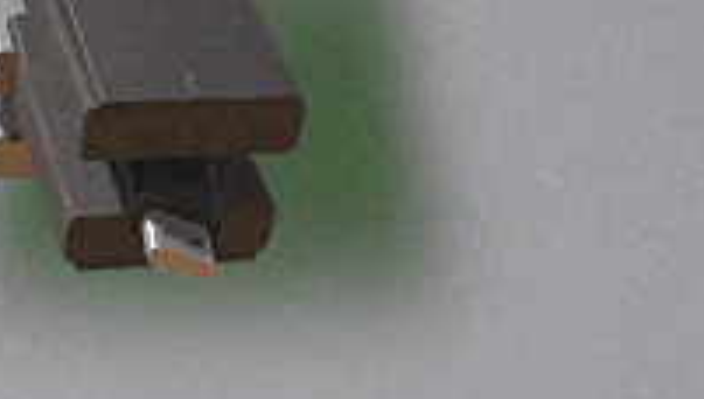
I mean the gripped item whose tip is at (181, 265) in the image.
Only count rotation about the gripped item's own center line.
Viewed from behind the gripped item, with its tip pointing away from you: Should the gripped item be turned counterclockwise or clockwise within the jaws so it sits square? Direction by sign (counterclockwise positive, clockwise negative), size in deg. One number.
-18
